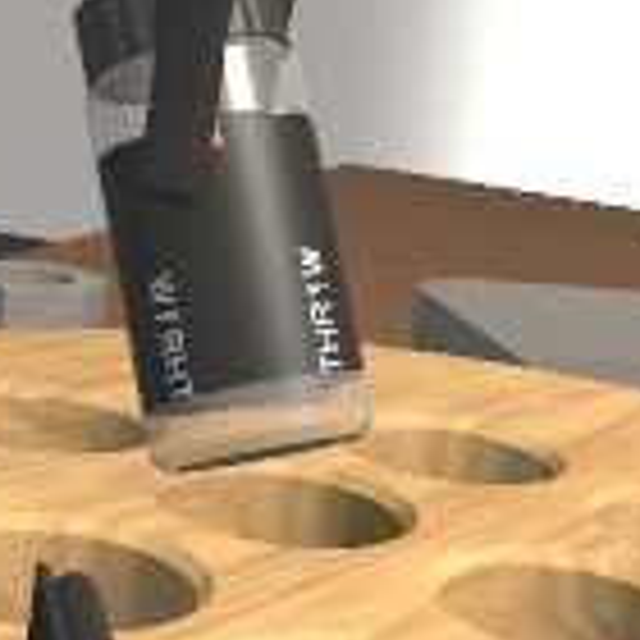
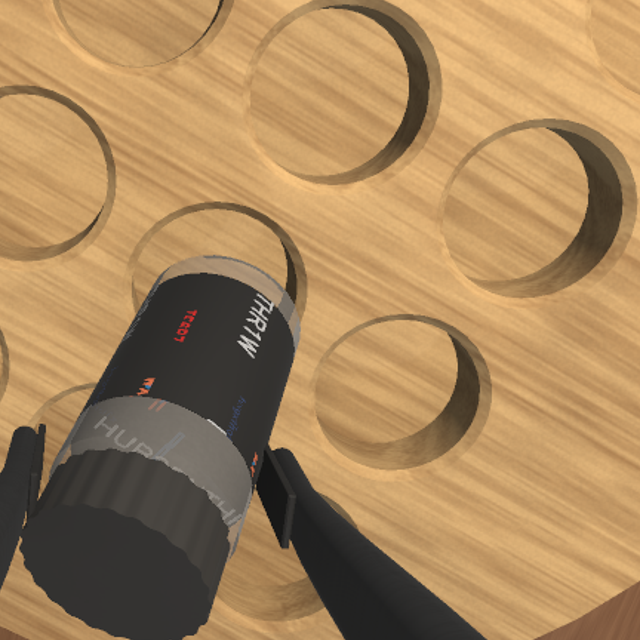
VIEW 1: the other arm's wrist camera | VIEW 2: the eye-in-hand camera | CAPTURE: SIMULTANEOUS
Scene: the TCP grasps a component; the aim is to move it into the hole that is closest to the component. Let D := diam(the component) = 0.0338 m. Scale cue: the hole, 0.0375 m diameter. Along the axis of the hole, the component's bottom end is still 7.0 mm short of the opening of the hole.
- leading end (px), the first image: (264,454)
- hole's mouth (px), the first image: (282,499)
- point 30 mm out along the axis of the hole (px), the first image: (308,303)
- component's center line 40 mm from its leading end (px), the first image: (214,193)
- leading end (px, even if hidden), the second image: (224,316)
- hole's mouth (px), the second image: (214,292)
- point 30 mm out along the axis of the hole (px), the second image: (224,333)
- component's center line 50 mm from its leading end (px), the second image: (154,478)
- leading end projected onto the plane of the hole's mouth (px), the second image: (221,307)
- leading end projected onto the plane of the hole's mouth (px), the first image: (258,499)
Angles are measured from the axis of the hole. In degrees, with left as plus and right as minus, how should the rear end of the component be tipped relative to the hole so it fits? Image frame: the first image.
-18°
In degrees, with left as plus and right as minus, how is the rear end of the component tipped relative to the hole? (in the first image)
+18°
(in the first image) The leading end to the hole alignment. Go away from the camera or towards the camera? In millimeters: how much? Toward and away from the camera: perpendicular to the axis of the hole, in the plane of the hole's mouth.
away, 1.6 mm
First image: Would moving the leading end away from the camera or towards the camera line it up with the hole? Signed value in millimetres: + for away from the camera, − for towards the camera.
1.6
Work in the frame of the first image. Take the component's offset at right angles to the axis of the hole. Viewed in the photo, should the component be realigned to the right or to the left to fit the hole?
Right
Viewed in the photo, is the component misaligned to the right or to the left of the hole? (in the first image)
Left
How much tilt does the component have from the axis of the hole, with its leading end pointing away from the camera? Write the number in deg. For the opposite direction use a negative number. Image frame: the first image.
-20
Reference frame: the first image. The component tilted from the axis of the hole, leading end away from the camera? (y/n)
no
